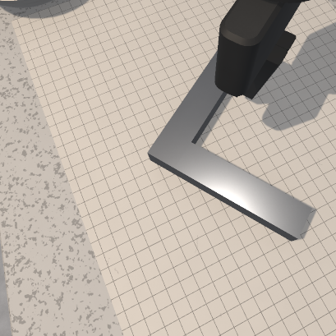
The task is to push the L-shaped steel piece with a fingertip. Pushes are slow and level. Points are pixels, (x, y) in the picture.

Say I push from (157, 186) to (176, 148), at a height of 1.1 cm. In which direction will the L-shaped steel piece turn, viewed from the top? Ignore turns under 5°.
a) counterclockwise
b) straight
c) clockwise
c
